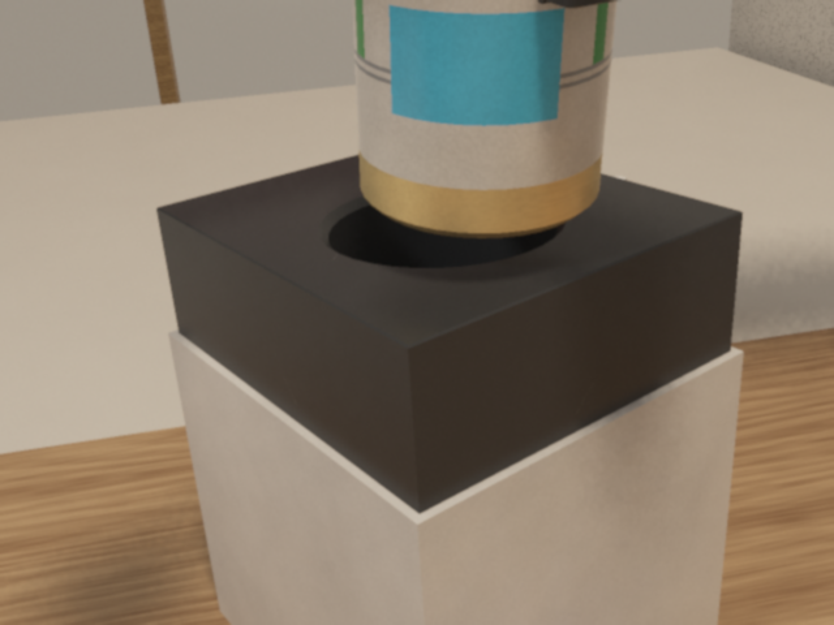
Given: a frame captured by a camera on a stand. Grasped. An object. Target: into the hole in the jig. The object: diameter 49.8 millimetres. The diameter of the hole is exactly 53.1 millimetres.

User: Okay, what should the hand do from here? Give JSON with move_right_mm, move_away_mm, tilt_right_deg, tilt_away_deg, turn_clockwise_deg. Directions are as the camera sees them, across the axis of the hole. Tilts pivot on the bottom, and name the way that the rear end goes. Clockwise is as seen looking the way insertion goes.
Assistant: {"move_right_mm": -8.5, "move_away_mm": 16.3, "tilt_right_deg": -3, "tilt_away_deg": 5, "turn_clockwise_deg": 0}
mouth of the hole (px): (441, 220)
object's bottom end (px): (478, 189)
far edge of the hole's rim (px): (441, 184)
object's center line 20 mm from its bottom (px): (481, 97)
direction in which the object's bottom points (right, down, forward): [0.01, 0.86, 0.51]
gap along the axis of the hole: 12 mm
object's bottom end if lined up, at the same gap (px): (439, 168)
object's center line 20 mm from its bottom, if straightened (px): (475, 94)
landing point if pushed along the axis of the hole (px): (480, 244)
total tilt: 6°
